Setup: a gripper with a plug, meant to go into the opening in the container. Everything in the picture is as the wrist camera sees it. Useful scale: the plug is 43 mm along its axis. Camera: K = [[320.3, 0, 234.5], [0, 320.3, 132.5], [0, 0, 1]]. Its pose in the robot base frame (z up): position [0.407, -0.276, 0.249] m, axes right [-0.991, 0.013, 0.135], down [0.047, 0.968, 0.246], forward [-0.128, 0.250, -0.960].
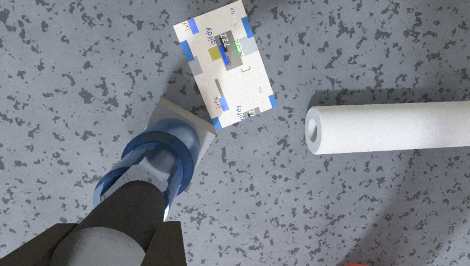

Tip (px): (139,204)
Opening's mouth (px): (131,203)
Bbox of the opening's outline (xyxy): [99, 173, 162, 231]
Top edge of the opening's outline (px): (129,173)
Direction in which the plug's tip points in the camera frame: [-0.05, -0.20, 0.98]
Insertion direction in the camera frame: [-0.03, -0.19, 0.98]
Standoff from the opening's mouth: 2.5 mm
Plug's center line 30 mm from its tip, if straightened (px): (113,245)
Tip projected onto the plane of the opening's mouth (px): (140,202)

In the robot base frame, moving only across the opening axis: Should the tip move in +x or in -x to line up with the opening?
+x

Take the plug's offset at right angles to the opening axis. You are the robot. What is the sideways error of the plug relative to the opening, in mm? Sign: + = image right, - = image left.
+3.9 mm

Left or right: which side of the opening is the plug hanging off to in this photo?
right

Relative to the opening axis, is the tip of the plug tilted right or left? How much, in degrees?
Left, 1.4 degrees

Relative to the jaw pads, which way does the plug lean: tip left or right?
Left

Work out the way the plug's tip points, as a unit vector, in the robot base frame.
[-0.08, 0.05, -1.00]

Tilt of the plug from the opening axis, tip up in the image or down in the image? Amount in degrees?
Up, 0.6 degrees

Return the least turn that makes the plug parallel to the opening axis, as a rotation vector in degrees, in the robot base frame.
[1, 1, 0]
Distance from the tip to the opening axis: 3.9 mm
